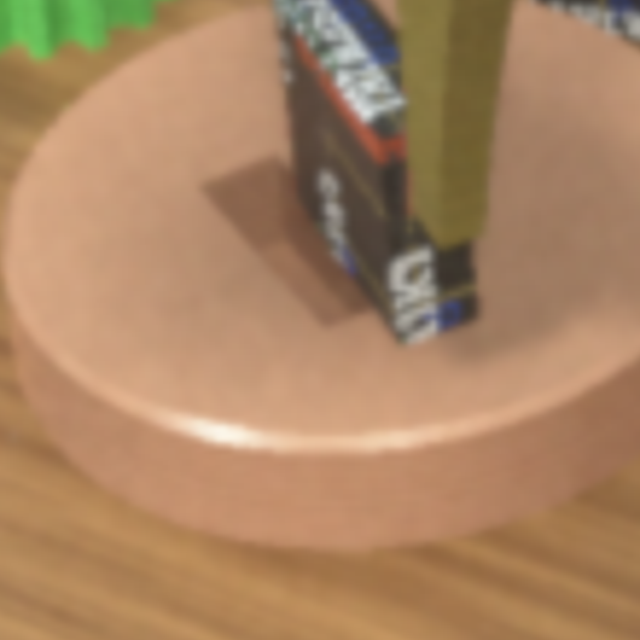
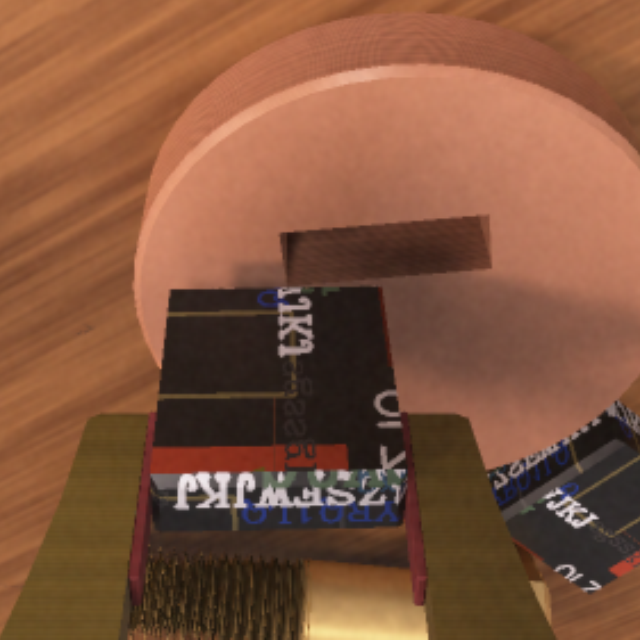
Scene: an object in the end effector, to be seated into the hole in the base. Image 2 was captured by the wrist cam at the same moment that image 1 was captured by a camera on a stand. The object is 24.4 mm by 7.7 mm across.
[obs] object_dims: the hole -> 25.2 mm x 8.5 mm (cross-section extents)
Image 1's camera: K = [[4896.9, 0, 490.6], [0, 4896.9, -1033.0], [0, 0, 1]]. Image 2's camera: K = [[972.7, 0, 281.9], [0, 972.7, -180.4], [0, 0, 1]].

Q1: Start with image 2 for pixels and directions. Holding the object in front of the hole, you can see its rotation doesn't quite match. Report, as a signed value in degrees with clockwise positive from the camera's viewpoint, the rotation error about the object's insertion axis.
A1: +7 degrees
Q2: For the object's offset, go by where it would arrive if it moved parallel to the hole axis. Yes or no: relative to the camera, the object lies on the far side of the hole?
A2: Yes
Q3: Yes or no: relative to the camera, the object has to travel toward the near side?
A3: Yes
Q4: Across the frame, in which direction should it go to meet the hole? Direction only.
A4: right
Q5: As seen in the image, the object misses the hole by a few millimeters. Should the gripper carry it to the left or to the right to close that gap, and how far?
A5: To the right, 13.5 mm
